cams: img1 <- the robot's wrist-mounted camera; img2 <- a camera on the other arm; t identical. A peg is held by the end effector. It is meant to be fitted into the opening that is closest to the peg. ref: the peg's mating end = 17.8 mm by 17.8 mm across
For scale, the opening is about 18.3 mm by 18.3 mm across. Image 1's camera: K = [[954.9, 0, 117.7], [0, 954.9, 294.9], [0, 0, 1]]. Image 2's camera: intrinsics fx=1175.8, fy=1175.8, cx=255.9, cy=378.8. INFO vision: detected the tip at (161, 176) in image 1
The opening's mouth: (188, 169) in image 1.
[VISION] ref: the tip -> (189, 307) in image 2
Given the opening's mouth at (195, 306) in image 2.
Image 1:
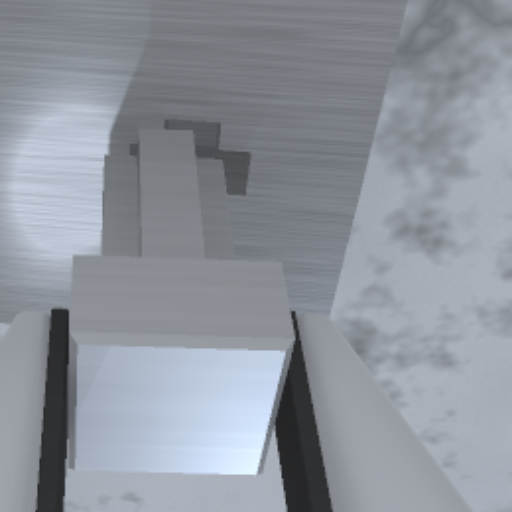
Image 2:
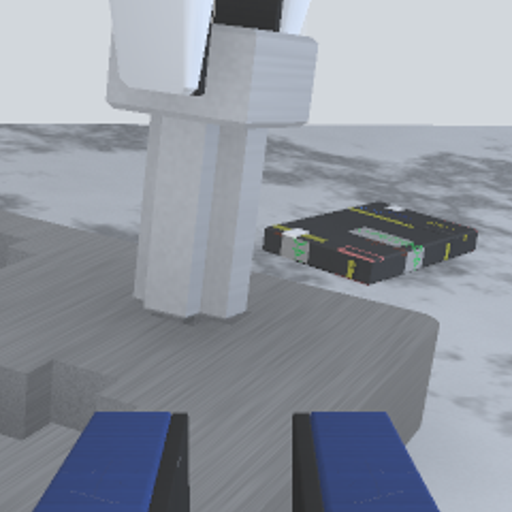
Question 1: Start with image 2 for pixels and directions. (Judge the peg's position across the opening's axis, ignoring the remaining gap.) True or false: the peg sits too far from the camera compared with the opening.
False
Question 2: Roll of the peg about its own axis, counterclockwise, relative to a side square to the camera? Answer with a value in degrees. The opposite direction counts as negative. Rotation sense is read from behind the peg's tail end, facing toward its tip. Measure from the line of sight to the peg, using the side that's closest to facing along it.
-26
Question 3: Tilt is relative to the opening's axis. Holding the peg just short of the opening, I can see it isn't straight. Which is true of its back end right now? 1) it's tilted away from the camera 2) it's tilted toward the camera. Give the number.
1
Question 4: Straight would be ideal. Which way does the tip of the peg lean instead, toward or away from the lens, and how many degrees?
Toward the lens, 6°
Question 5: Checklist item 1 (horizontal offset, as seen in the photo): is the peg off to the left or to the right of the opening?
Left
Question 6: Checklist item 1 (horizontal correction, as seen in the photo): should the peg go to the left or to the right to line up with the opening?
Right
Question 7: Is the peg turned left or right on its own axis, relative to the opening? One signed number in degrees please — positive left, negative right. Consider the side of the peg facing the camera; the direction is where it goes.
2
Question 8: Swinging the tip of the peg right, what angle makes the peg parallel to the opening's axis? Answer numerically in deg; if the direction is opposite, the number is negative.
1
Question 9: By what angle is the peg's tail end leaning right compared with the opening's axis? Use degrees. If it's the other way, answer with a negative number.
1
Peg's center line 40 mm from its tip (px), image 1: (171, 371)
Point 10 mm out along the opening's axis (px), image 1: (184, 212)
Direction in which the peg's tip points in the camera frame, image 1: [0.00, -0.69, 0.72]
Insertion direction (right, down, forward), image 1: [0.11, -0.71, 0.69]
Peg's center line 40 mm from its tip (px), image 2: (215, 68)
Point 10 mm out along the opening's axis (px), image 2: (200, 252)
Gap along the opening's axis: 1.2 mm
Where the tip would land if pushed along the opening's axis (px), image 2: (188, 313)
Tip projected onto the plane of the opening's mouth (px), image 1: (162, 171)
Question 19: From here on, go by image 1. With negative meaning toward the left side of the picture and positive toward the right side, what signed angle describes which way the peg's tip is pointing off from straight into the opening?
-6°
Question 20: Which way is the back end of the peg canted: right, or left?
It's canted right.
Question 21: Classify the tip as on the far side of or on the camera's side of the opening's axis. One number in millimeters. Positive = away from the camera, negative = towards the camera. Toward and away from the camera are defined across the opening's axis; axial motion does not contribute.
0.8
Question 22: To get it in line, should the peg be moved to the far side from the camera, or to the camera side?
To the camera side, 0.8 mm.
